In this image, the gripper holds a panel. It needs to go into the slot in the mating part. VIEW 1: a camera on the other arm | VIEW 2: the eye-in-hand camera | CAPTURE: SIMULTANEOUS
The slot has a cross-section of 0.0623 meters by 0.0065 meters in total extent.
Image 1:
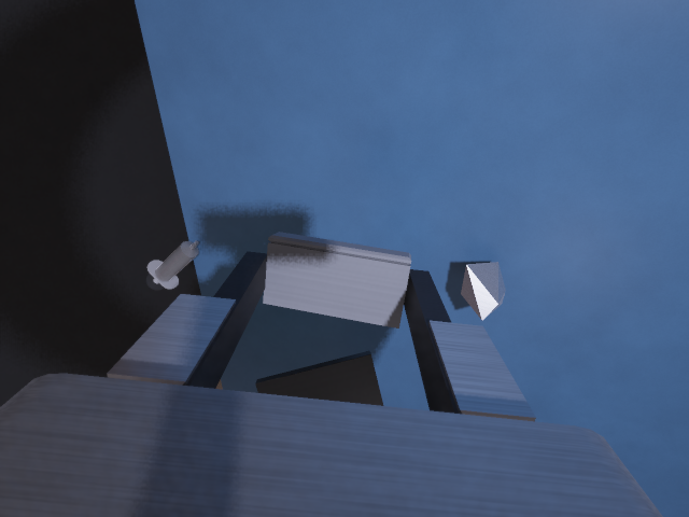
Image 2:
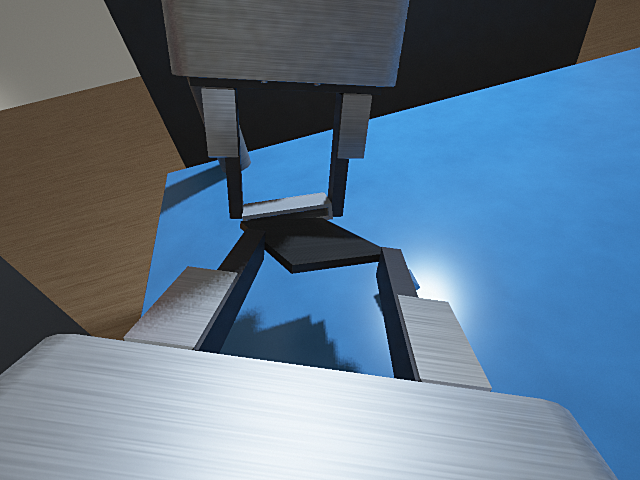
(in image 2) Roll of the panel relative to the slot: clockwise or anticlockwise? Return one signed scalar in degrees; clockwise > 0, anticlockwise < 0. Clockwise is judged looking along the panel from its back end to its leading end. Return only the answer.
13
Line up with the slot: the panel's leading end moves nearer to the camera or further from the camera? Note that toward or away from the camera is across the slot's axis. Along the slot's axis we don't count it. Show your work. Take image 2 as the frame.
Image 2: leading end at (283, 222), slot at (288, 217)
Image 1: leading end at (313, 366), slot at (331, 310)
Let g be the gap along the axis, d the offset away from image 2's camera, and s the offset to the right in image 2
s ≈ -4.4 mm
In image 2 it looks 2.3 mm out along the axis: 0.32 g + 0.95 d + 0.02 s = 2.3
In image 1 it looks 29.4 mm out along the axis: 0.93 g - 0.37 d + 0.07 s = 29.4
Solving: g = 29.1 mm, d = -7.3 mm
Answer: Further
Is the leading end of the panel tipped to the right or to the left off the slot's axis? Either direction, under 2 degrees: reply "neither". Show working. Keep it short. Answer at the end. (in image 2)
Leading end at (283, 222)
50 mm back along its center line: (319, 245)
If it were straight, that would be at (288, 252)
The difference has a component of 32.3 px to the right
At about 1.79 px/mm, that's 32.3 / 1.79 = 18.0 mm
Its back end leans asin(18.0 / 50) = 21° that way, so its leading end points to the left
Answer: Left
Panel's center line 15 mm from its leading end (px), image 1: (320, 392)
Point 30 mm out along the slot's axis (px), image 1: (325, 363)
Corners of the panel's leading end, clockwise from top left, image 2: (240, 221), (321, 217), (320, 223), (240, 228)
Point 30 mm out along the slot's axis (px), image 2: (291, 231)
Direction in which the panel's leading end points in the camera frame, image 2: [-0.50, -0.31, 0.81]
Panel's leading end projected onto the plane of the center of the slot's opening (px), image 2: (281, 209)
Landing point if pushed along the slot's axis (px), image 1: (320, 314)
